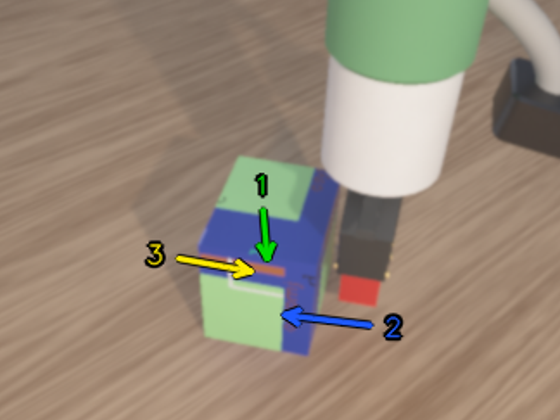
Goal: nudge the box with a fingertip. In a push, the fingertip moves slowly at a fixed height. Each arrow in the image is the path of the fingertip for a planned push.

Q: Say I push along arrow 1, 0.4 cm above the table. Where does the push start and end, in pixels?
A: From [263, 210] to [267, 258]

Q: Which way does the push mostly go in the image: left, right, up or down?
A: down

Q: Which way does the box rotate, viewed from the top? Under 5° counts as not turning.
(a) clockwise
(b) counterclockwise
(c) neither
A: c
